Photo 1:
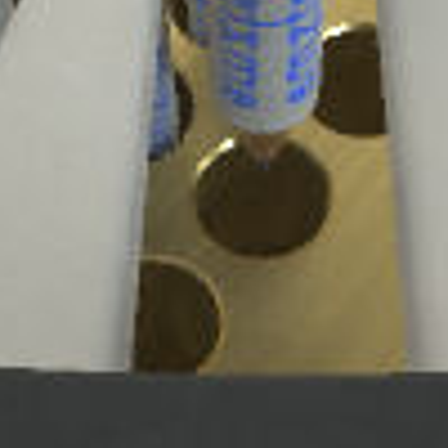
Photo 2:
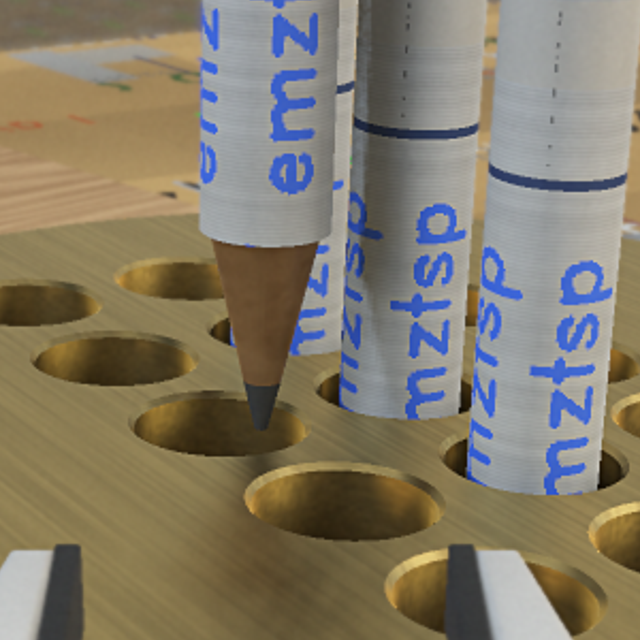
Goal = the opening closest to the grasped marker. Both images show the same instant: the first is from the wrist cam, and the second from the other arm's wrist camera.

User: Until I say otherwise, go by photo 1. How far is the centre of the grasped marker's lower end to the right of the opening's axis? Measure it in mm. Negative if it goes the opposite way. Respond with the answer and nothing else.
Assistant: +0.2
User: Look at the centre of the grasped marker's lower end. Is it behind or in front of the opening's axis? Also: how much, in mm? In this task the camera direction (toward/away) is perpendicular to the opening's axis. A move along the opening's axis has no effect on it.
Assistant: behind, 4.3 mm
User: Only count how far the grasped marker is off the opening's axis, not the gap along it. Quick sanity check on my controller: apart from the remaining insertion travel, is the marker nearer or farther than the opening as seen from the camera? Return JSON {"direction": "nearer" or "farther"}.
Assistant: {"direction": "farther"}
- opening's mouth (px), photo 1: (262, 196)
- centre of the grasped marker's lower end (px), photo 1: (263, 165)
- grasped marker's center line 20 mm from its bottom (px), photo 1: (264, 85)
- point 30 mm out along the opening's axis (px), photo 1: (261, 71)
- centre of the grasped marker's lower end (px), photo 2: (261, 428)
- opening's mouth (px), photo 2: (220, 422)
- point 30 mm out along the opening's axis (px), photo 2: (228, 118)
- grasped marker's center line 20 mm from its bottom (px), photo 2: (265, 227)
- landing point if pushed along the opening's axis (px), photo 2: (261, 429)
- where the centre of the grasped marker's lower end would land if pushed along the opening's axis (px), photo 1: (263, 166)
